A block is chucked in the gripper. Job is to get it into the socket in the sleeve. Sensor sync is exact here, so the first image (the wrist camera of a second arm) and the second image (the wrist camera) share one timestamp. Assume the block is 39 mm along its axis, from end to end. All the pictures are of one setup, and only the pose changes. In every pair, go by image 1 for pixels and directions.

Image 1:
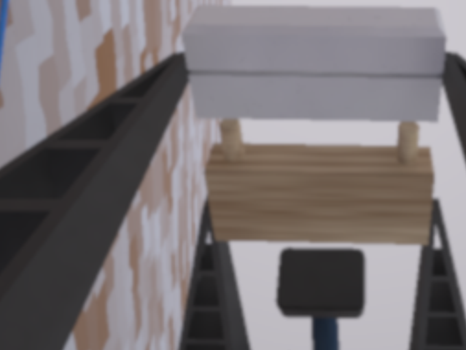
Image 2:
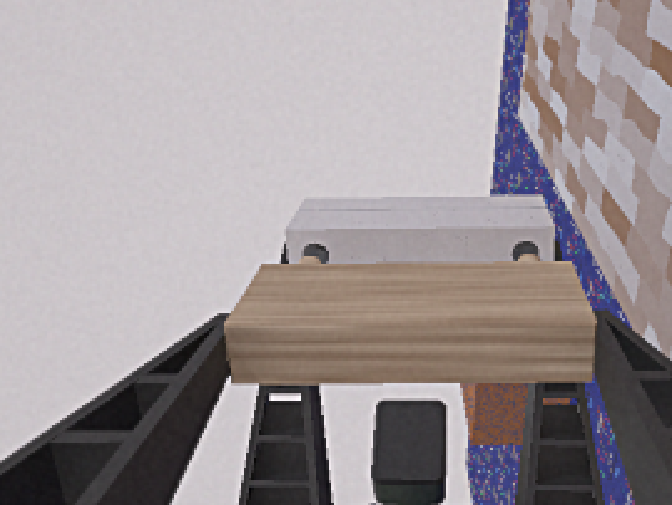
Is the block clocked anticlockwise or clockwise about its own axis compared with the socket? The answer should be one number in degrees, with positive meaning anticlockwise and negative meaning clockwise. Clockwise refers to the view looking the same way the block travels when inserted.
0

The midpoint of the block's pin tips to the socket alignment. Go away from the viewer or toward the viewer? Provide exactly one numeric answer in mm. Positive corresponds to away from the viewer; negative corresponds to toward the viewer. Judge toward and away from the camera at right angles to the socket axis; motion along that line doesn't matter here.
0.0

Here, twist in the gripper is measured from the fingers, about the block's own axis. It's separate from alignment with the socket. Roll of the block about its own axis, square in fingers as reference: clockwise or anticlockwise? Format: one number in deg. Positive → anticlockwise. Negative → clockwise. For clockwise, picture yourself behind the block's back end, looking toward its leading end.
0

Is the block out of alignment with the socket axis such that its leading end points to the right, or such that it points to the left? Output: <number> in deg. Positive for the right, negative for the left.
0
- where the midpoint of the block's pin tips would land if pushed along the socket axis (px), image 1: [318, 104]
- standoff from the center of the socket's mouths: 6.3 mm

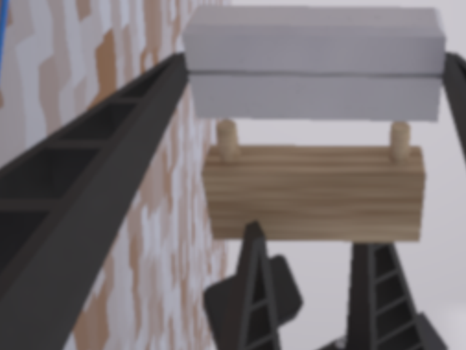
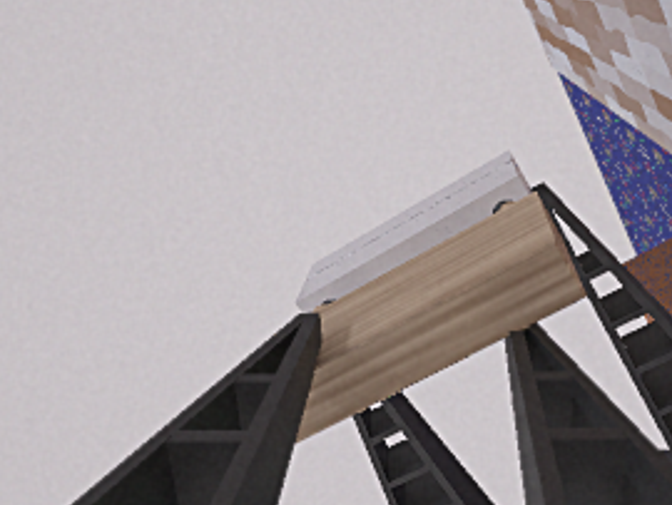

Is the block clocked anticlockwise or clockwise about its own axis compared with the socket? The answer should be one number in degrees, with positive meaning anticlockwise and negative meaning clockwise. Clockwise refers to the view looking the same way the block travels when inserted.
-1

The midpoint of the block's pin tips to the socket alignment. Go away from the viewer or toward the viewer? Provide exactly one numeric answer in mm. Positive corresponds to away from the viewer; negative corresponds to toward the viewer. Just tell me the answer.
-2.8

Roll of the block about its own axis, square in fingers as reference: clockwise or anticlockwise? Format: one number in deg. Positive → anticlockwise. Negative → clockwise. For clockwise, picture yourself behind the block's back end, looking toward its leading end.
29

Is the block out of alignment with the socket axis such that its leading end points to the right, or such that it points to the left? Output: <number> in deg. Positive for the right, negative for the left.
0
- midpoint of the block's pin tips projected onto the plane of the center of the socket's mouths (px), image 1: [311, 97]
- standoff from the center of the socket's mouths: 9.0 mm
